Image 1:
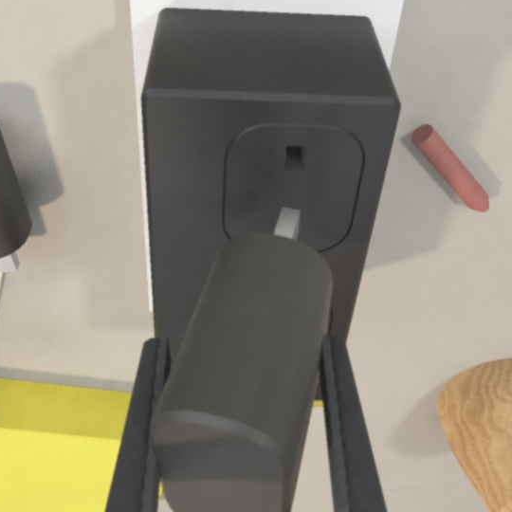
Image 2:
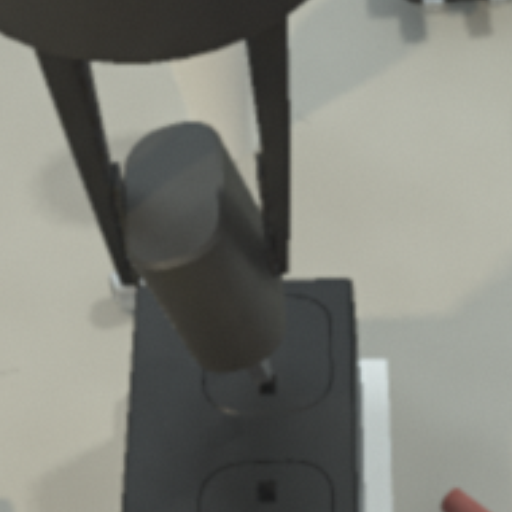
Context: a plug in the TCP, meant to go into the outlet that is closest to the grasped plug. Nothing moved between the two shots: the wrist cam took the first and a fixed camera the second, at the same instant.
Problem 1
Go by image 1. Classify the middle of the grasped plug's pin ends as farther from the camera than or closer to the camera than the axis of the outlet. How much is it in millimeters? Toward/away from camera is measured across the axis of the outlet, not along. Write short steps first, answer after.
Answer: Image 1: tip at x=289, y=250, outlet at x=291, y=193
Image 2: tip at x=261, y=341, outlet at x=267, y=353
Let g be the gap along the axis, d the offset away from image 1's camera, and s the offset to the right in image 1
s ≈ -1.6 mm
In image 1 it looks 13.3 mm out along the axis: 0.65 g + 0.76 d + 0.01 s = 13.3
In image 2 it looks 3.2 mm out along the axis: 0.68 g - 0.73 d + 0.04 s = 3.2
Solving: g = 12.3 mm, d = 7.0 mm
Answer: Farther, 7.0 mm
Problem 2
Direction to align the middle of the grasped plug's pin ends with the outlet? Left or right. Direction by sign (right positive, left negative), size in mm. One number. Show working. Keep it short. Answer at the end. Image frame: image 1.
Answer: Tip at x=289, y=250, outlet at x=291, y=193
Gap along the axis ≈ 12.2 mm
Pushed straight in, it lands at x=286, y=215
Its miss has a component of 6.5 px left
Scale that way ≈ 4.03 px/mm
Offset = 6.5 / 4.03 = 1.6 mm
Answer: 1.6
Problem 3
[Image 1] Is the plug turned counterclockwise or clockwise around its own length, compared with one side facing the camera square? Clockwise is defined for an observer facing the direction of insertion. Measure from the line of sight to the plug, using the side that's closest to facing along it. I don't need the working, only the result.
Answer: Counterclockwise
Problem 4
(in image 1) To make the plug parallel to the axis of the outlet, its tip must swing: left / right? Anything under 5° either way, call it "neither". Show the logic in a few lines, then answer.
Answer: Tip at x=289, y=250
50 mm back along its center line: x=231, y=448
If it were straight, that would be at x=306, y=451
The difference has a component of 75.2 px left
At about 5.54 px/mm, that's 75.2 / 5.54 = 13.6 mm
Its back end leans asin(13.6 / 50) = 16° that way, so its tip points right
Answer: Left
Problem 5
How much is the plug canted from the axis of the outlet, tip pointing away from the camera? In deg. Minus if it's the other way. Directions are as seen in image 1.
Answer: -1
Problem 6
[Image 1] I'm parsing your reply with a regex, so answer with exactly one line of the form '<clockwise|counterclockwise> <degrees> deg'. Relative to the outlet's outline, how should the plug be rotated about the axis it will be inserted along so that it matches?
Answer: clockwise 3 deg
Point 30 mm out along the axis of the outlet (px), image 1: x=300, y=286
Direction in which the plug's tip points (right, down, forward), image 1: [0.26, -0.64, 0.73]
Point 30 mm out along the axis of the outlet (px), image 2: x=256, y=270
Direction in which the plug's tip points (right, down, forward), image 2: [0.24, 0.51, 0.83]
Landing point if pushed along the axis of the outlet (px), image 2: x=265, y=373
